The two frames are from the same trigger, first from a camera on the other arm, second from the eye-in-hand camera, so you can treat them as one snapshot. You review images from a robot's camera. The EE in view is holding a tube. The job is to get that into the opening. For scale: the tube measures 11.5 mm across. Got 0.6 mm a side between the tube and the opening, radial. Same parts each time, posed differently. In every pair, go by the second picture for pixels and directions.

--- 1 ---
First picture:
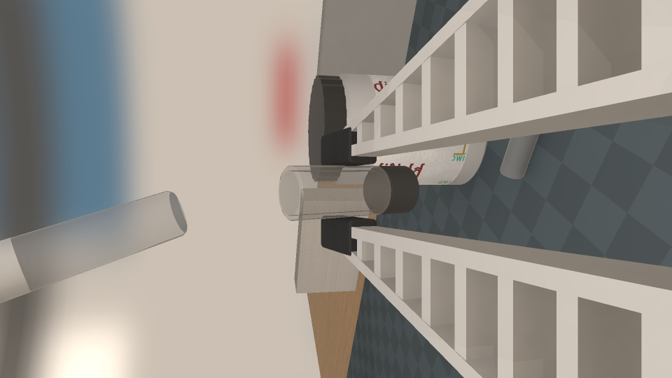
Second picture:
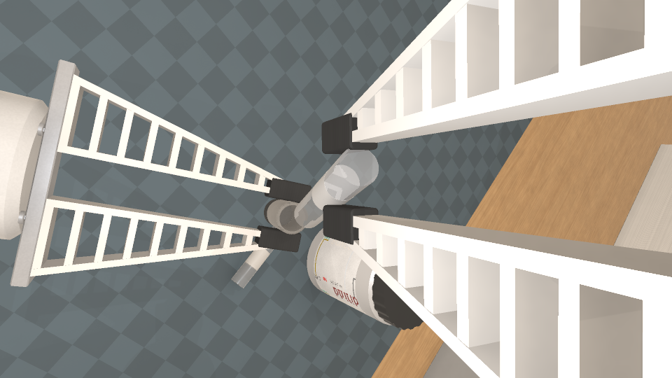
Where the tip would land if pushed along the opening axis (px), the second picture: [292, 210]

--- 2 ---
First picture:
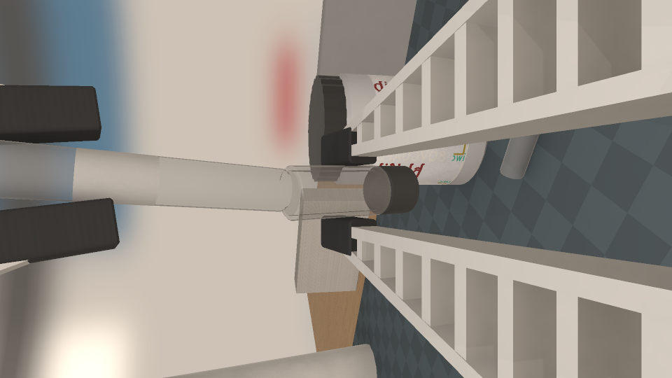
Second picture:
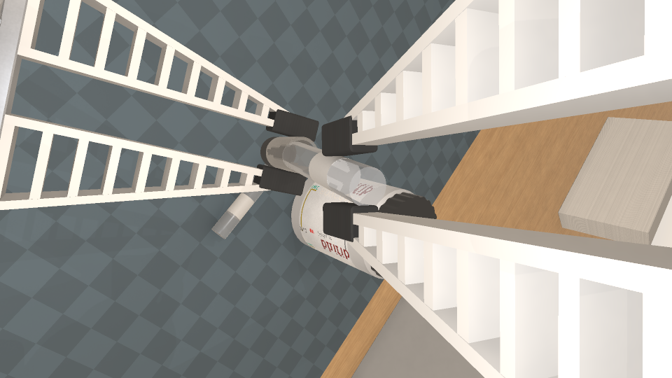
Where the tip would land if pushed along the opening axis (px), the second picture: [292, 155]
